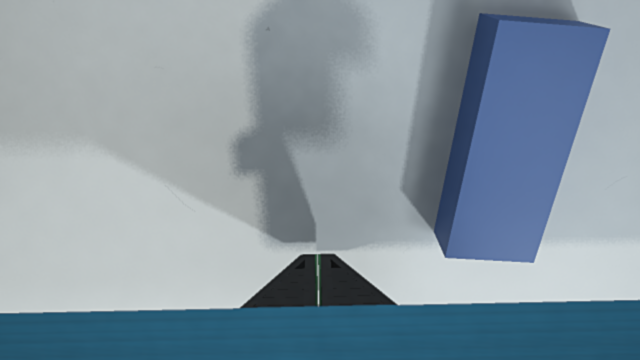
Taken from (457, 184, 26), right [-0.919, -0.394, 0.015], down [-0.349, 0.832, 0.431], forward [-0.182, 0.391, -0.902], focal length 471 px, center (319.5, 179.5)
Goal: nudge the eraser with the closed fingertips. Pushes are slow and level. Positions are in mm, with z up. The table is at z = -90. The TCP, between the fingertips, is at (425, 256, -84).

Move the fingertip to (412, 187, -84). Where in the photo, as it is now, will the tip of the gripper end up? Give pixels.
(488, 52)

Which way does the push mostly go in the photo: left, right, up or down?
up

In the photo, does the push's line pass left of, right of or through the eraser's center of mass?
Left of it

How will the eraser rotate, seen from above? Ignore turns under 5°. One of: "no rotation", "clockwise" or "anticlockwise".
clockwise

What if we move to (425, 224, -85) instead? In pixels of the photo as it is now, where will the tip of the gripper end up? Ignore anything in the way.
(366, 164)

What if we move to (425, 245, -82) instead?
(333, 236)
